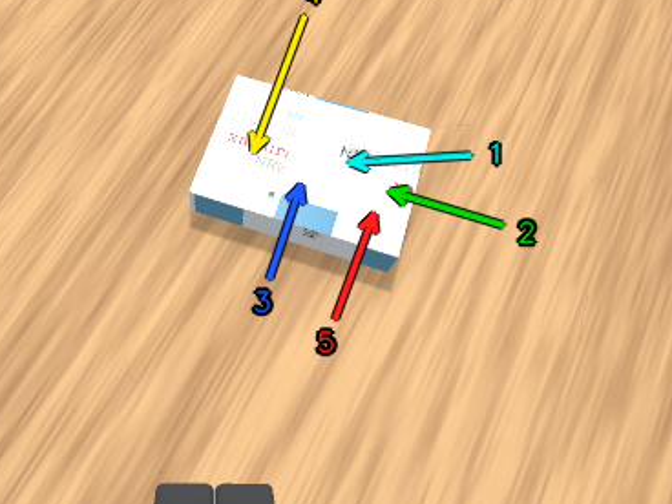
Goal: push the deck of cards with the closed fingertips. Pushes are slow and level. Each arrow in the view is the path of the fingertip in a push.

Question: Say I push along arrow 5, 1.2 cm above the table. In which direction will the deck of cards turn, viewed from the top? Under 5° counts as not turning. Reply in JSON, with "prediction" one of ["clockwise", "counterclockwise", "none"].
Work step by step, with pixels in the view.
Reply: The push goes from (335, 317) to (373, 215).
In the view, it goes mostly up.
The center of mass is at (309, 170). Projected to the push's height, it's at (310, 165).
The push's line passes right of the center of mass.
Pushing up, right of the center of mass, turns it counterclockwise.
Answer: {"prediction": "counterclockwise"}
